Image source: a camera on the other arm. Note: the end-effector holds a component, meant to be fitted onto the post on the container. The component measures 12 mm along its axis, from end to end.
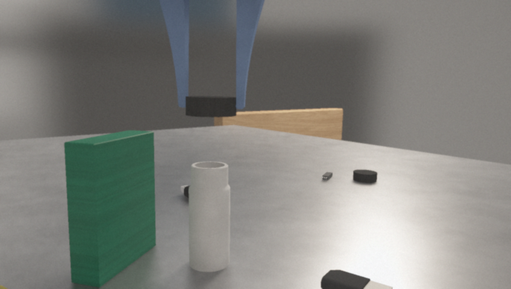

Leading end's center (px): (211, 115)
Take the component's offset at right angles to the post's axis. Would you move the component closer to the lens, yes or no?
No
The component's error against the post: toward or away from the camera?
Toward
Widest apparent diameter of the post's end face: 36 px
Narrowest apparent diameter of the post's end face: 7 px
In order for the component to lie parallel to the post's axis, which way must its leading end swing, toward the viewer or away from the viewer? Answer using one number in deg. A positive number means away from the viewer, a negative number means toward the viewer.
0
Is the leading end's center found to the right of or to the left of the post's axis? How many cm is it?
Right, 0.1 cm
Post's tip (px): (209, 164)
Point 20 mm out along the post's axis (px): (209, 136)
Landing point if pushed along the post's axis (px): (211, 169)
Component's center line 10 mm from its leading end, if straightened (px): (211, 99)
